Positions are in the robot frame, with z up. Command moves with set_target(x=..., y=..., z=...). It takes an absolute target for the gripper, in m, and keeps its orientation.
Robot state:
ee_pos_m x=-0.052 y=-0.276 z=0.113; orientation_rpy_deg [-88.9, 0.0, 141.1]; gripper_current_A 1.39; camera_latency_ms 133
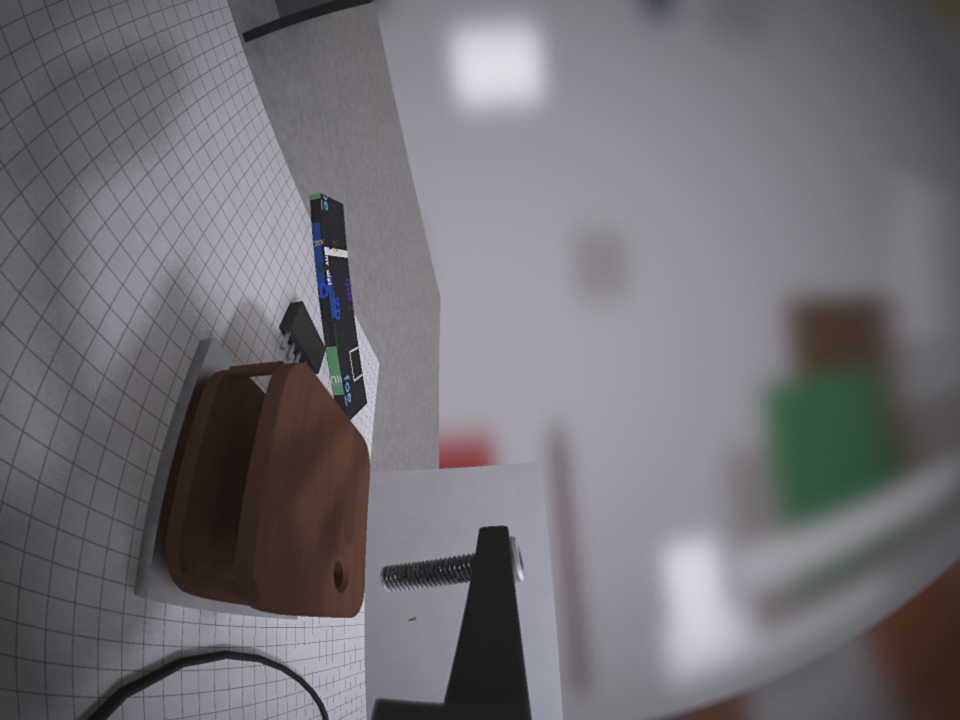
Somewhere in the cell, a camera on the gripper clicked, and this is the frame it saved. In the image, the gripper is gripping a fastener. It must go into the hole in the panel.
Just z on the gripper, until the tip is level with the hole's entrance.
set_target(x=-0.052, y=-0.276, z=0.093)

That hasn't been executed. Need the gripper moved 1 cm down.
set_target(x=-0.052, y=-0.276, z=0.103)
